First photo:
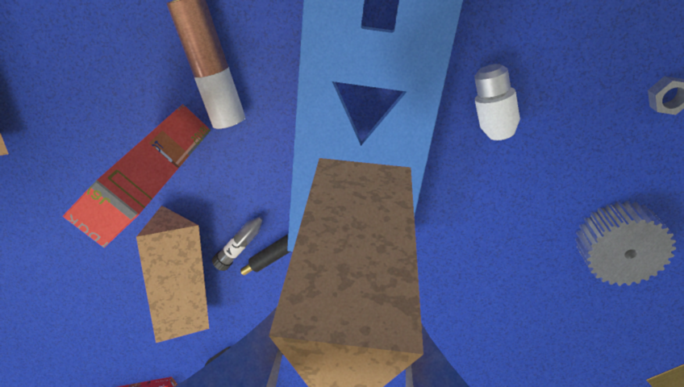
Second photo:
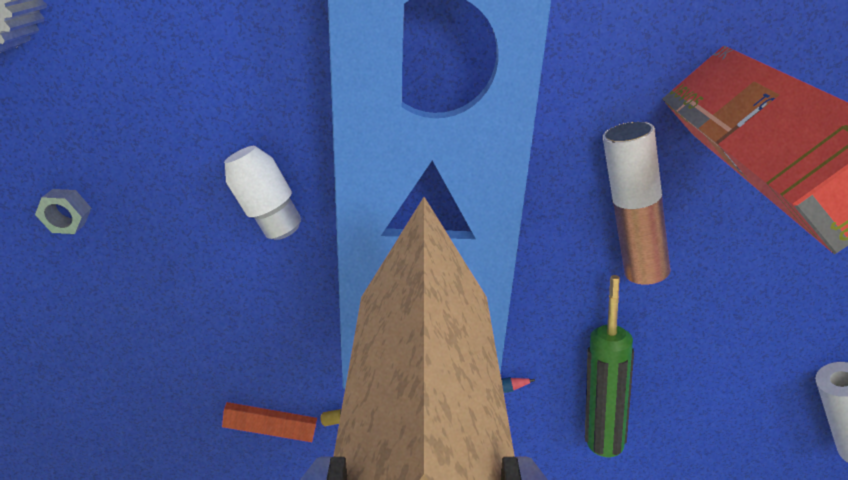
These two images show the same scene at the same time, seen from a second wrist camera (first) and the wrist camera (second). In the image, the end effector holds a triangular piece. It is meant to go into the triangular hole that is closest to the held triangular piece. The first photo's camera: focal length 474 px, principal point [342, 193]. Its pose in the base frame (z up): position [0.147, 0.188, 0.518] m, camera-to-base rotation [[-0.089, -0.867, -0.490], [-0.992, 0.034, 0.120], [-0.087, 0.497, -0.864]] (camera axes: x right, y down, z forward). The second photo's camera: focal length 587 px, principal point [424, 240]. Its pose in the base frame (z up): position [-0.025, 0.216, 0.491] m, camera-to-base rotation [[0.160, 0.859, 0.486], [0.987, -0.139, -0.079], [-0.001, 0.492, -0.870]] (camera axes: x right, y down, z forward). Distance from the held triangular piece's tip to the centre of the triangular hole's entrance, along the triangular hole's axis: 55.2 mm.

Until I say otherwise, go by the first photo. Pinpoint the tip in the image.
[362, 185]
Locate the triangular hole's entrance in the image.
[366, 107]
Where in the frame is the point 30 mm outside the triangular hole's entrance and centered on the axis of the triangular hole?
[363, 131]
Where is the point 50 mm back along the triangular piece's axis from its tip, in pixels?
[353, 270]
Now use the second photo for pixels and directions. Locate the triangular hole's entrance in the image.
[429, 213]
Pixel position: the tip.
[423, 265]
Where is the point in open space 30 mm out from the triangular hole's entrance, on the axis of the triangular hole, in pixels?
[430, 255]
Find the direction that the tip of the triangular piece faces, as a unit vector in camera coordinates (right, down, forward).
[0.00, -0.46, 0.89]
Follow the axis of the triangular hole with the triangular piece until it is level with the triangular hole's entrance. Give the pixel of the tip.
[424, 182]
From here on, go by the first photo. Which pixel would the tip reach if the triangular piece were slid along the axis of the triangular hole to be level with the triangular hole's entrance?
[368, 131]
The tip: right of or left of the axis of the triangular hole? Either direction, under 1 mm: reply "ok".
Right
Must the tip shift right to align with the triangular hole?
No
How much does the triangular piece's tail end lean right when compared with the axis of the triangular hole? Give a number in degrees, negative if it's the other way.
0
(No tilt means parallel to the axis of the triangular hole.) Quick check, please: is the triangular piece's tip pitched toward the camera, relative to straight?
Yes
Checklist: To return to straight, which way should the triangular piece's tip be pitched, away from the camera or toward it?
The tip should be pitched 2° away from the camera.
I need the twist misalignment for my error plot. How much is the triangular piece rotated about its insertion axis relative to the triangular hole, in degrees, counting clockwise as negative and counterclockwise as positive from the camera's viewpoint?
2°
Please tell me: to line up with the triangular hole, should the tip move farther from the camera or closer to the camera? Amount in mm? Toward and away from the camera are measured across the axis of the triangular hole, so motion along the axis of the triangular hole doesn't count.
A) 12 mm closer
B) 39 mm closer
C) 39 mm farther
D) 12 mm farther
A
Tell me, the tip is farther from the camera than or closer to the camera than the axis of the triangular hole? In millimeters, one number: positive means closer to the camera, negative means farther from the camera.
-12
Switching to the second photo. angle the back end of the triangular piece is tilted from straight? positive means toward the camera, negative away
+2°
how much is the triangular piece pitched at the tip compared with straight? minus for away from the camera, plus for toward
-2°
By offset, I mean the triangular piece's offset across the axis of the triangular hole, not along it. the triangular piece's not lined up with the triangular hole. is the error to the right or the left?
to the left
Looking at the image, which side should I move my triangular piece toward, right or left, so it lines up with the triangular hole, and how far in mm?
Right, 2 mm
